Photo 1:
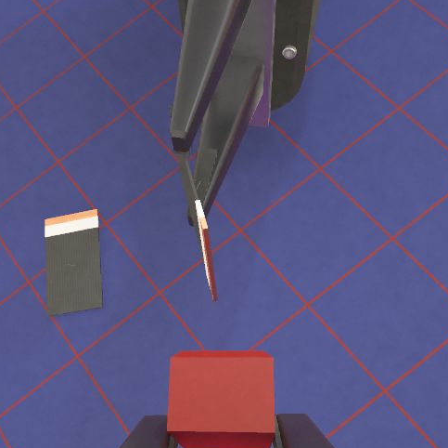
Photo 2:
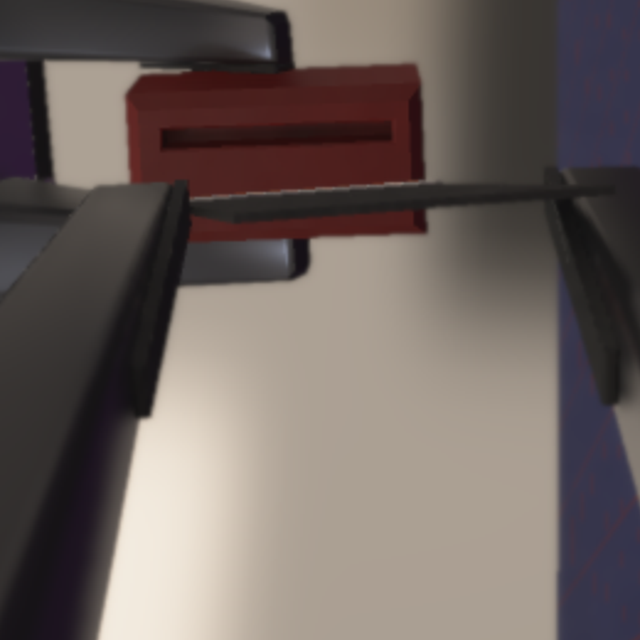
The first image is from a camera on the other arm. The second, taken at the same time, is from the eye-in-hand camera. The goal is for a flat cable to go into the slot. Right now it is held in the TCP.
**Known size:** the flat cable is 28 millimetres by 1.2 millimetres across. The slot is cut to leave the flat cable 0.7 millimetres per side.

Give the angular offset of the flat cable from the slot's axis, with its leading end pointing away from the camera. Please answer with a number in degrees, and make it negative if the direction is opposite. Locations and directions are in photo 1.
-16

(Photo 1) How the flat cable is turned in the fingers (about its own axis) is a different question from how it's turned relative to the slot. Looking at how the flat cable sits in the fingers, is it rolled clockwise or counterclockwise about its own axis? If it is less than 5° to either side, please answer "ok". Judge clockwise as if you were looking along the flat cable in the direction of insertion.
ok

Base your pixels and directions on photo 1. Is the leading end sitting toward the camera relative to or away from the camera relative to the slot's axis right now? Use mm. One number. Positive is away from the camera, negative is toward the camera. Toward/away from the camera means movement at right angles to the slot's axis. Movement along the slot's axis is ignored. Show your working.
Photo 1: leading end at (211, 267), slot at (207, 373)
Photo 2: leading end at (289, 195), slot at (277, 135)
Let g be the gap along the axis, d the offset away from photo 1's camera, and s the offset to the right in photo 1
s ≈ 0.2 mm
In photo 1 it looks 26.7 mm out along the axis: 0.97 g - 0.25 d = 26.7
In photo 2 it looks 2.7 mm across the axis (right is positive): 0.94 d + 0.34 s = 2.7
Solving: g = 28.2 mm, d = 2.8 mm
Final answer: 2.8

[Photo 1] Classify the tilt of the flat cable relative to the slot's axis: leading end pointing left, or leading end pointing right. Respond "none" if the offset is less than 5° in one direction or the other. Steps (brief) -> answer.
Leading end at (211, 267)
30 mm back along its center line: (189, 191)
If it were straight, that would be at (213, 169)
The difference has a component of 23.6 px left
At about 3.56 px/mm, that's 23.6 / 3.56 = 6.6 mm
Its rear end leans asin(6.6 / 30) = 13° that way, so its leading end points right
Final answer: right

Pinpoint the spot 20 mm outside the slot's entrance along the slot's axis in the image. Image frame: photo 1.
(209, 293)

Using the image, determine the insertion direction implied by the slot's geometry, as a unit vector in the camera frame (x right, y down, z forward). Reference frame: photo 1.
[-0.03, 0.93, -0.36]

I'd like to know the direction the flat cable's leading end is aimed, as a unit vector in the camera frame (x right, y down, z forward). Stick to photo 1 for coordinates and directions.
[0.19, 0.79, -0.59]

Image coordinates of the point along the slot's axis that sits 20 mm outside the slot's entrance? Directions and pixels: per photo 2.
(267, 176)

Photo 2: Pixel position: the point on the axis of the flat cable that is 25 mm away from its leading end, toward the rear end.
(342, 198)

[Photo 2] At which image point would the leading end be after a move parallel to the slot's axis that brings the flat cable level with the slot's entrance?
(299, 134)

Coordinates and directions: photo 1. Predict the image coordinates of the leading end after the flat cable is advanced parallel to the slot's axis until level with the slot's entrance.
(208, 376)

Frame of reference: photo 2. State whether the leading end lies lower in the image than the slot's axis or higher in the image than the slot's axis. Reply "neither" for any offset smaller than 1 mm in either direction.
neither

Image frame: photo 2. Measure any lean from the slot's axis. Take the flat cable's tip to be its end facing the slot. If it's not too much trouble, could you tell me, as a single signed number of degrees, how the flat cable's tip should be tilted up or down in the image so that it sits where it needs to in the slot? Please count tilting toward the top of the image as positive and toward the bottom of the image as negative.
+15°

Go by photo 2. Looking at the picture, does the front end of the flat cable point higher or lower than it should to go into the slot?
lower
